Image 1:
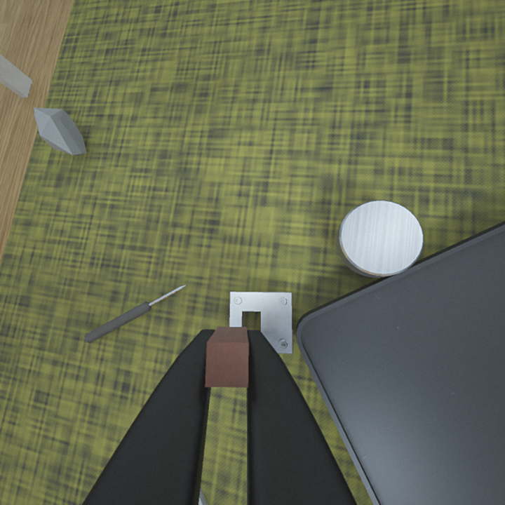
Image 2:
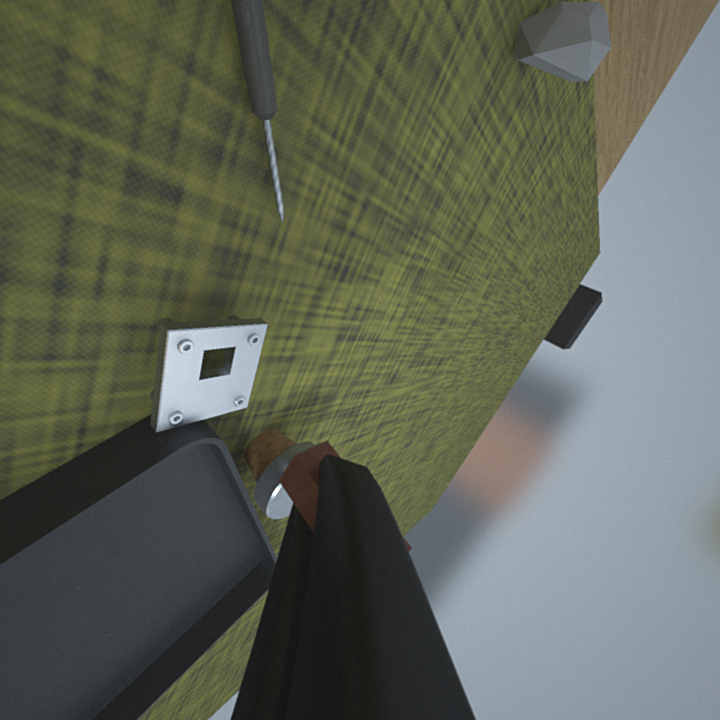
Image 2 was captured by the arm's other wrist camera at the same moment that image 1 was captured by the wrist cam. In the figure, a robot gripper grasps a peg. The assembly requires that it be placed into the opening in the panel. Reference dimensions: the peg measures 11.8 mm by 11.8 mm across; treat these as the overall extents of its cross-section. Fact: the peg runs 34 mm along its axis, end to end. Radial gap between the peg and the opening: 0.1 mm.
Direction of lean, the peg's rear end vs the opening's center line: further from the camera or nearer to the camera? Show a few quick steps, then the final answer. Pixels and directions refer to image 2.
Tip at [303, 460]
10 mm back along its center line: [325, 490]
If it were straight, that would be at [327, 485]
The difference has a component of 1.9 px further from the camera
At about 1.31 px/mm, that's 1.9 / 1.31 = 1.5 mm
Its rear end leans asin(1.5 / 10) = 9° that way, so its tip points nearer to the camera
Final answer: further
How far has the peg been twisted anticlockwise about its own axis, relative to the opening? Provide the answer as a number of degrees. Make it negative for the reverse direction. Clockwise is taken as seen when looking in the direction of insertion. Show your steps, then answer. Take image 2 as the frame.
Across its tip, its midline runs from [286, 468] to [318, 452]
Matched to the opening, that would run from [286, 468] to [318, 452]
So it's rolled about 0°
Final answer: 0
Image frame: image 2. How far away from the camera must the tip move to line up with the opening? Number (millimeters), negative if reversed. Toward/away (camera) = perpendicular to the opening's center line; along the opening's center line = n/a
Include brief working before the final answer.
Tip at [303, 460], opening at [217, 363]
Gap along the axis ≈ 50.5 mm
Pushed straight in, it lands at [209, 364]
Its miss has a component of 4.3 px nearer to the camera
Scale that way ≈ 2.13 px/mm
Offset = 4.3 / 2.13 = 2.0 mm
Final answer: 2.0
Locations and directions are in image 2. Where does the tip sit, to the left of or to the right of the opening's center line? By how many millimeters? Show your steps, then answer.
Tip at [303, 460], opening at [217, 363]
Gap along the axis ≈ 50.5 mm
Pushed straight in, it lands at [209, 364]
Its miss has a component of 7.0 px to the left
Scale that way ≈ 3.01 px/mm
Offset = 7.0 / 3.01 = 2.3 mm
Final answer: 2.3 mm left
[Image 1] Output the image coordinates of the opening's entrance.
[251, 321]
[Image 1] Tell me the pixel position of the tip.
[231, 341]
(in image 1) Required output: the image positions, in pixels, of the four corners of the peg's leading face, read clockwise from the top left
[218, 326], [246, 326], [245, 356], [217, 356]
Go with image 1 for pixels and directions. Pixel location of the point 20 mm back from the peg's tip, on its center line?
[229, 352]
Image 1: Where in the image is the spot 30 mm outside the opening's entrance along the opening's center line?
[241, 327]
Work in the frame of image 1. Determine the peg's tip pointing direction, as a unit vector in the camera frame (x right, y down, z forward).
[-0.02, 0.16, 0.99]
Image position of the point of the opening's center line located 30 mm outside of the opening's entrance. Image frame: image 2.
[268, 413]
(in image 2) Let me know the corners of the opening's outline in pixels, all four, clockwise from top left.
[203, 350], [236, 346], [230, 374], [198, 380]
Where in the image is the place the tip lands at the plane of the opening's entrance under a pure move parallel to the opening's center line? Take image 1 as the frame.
[251, 326]
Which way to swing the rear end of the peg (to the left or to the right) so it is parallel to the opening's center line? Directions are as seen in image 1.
left
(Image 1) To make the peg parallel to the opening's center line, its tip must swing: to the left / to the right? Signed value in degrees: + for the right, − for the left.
12
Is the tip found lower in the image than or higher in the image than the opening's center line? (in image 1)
lower
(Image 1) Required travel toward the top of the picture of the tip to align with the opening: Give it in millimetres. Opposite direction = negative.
3.1
